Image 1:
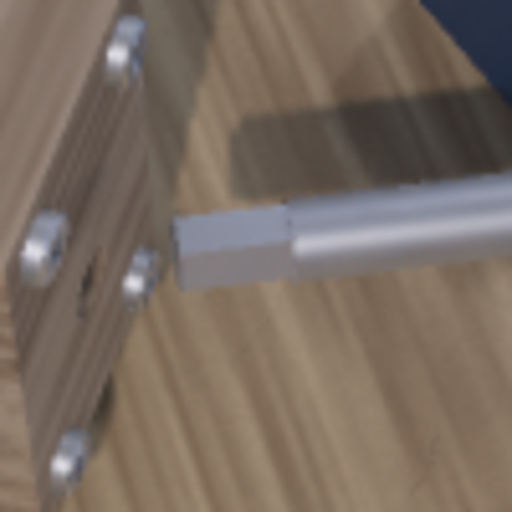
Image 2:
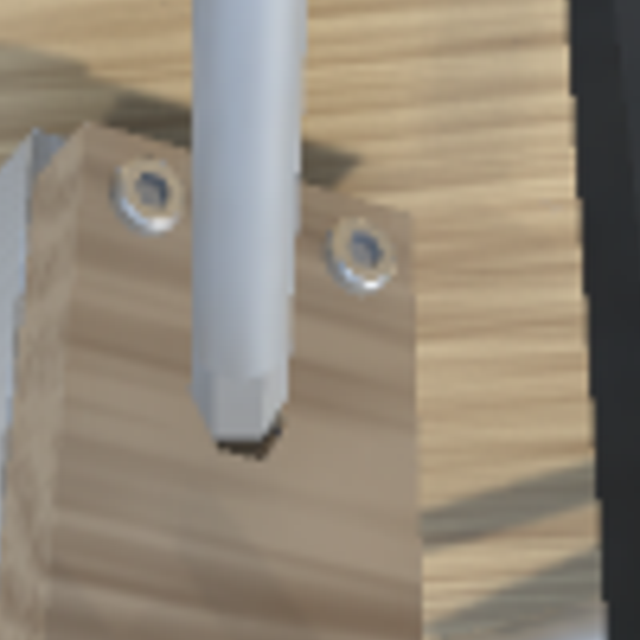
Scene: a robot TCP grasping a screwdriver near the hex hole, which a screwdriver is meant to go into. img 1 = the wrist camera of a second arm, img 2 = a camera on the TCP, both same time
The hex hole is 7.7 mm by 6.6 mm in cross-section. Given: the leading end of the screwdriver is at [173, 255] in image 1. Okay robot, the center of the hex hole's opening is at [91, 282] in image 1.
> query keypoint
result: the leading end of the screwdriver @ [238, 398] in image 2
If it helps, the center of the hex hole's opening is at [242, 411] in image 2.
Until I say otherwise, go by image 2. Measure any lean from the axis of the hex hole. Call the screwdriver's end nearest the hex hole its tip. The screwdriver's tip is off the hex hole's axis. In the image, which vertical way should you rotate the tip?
Up

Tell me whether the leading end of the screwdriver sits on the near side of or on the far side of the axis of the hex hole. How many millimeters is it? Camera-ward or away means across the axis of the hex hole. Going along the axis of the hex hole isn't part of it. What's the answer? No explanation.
Near side, 4 mm

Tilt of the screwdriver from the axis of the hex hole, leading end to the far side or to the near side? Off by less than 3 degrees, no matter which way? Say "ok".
Far side

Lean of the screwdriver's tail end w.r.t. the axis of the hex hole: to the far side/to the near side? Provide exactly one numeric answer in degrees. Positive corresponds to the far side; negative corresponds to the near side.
-18

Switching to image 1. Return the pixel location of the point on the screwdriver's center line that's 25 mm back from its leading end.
[465, 219]

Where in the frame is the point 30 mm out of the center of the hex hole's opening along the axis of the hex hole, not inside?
[432, 382]

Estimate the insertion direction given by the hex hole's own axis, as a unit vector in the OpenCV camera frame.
[-0.94, -0.25, 0.24]

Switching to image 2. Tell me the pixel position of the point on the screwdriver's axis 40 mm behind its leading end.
[247, 97]

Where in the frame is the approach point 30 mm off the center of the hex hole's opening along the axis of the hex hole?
[435, 226]

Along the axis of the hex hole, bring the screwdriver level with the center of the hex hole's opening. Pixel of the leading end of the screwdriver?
[201, 435]

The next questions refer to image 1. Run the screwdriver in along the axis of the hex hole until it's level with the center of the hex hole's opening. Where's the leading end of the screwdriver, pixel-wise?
[103, 235]

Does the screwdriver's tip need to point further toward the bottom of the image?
No

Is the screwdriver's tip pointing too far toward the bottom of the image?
Yes
